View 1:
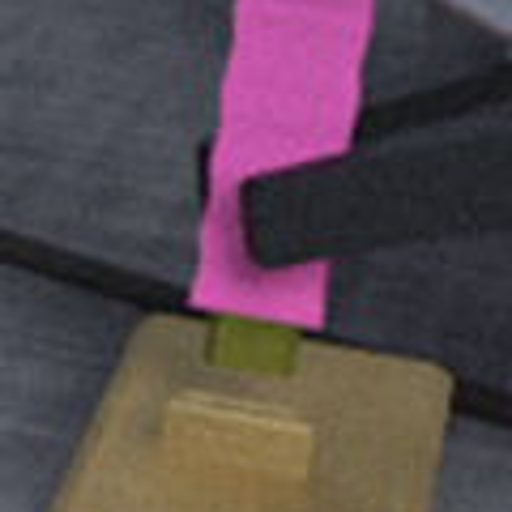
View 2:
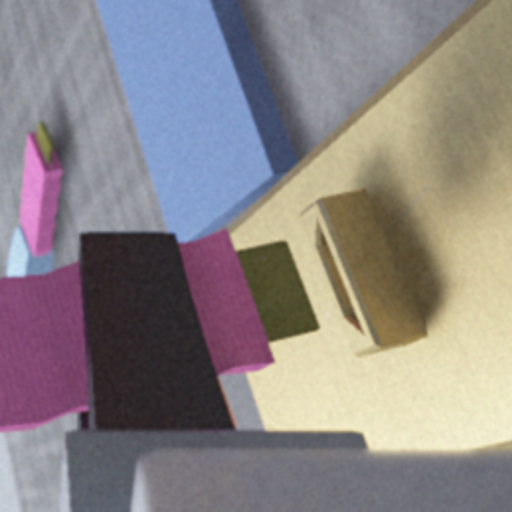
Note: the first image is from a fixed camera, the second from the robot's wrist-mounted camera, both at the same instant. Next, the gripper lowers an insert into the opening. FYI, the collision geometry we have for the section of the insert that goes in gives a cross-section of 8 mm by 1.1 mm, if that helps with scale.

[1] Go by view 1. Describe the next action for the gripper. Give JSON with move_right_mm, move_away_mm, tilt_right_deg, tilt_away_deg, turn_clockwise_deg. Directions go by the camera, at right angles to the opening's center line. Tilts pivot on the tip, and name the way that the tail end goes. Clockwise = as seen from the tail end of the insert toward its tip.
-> {"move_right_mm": 0.0, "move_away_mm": -0.2, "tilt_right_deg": 0, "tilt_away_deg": 0, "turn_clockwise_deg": 0}
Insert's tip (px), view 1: [247, 370]
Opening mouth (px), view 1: [241, 406]
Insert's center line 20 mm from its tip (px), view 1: [282, 150]
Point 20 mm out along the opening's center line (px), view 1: [276, 187]
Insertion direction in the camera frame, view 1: [-0.10, 0.96, 0.28]
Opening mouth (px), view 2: [334, 277]
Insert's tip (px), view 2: [301, 285]
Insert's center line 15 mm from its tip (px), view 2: [138, 323]
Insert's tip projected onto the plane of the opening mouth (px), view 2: [335, 277]
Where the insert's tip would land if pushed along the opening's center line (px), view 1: [241, 405]
